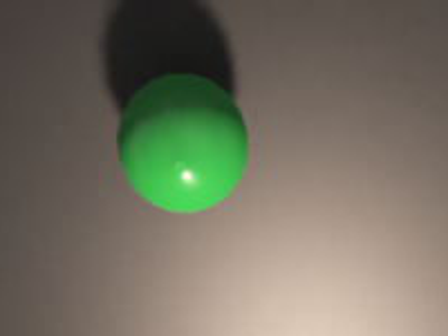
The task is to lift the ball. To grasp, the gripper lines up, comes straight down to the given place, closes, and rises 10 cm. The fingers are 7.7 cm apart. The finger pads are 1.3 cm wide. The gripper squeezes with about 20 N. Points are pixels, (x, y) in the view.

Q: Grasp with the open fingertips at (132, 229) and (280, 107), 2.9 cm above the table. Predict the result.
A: It's held firmly, and lifts cleanly.
